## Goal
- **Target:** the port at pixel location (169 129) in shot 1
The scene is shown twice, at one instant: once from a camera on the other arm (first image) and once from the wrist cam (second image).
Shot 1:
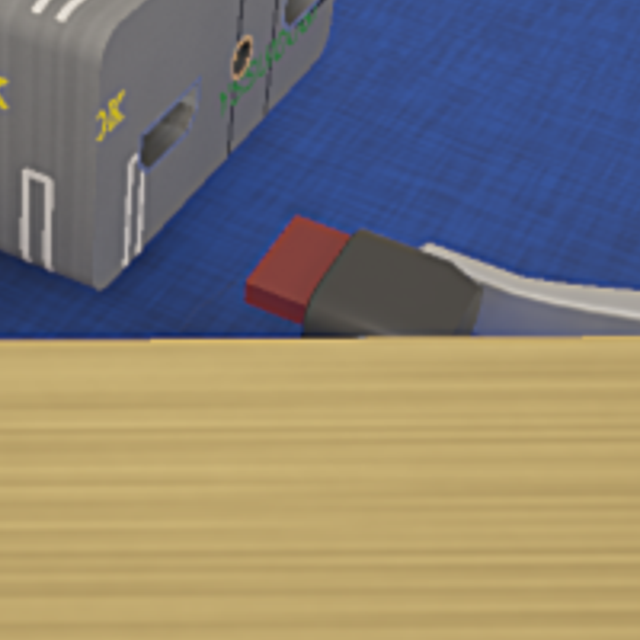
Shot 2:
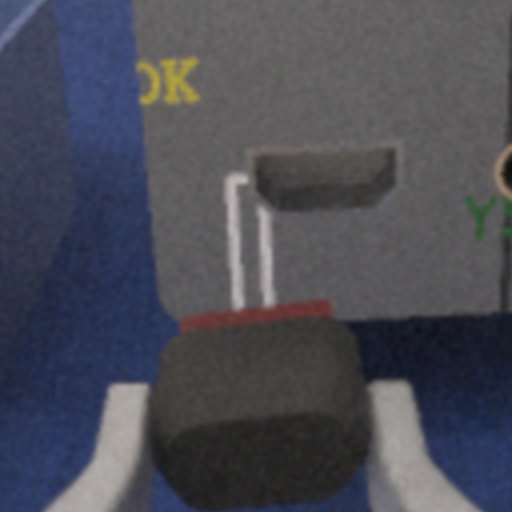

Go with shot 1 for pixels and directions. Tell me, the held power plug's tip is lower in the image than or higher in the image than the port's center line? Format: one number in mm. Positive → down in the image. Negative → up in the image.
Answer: 14.8

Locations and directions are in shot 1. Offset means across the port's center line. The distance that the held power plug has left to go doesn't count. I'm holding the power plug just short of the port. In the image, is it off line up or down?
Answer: down

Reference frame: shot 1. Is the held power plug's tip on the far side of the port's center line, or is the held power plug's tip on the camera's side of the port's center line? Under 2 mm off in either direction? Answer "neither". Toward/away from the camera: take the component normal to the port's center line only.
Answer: neither

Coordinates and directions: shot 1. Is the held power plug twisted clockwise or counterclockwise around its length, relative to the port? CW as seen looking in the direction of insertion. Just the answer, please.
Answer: Counterclockwise

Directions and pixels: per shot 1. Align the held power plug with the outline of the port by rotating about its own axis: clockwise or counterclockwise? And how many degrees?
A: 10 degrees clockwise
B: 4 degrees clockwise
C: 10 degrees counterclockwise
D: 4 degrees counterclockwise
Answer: B

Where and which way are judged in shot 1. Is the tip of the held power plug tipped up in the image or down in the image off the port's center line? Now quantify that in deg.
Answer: 0 degrees
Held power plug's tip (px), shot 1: (269, 264)
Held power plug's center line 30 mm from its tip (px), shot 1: (443, 330)
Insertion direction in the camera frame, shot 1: [-0.89, -0.31, 0.35]
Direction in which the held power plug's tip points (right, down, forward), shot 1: [-0.89, -0.31, 0.35]
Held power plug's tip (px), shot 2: (259, 334)
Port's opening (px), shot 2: (325, 181)
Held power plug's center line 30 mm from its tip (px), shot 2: (260, 450)
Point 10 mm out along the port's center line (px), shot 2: (329, 204)
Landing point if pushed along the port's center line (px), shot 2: (258, 264)
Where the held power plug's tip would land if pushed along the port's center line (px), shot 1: (137, 213)
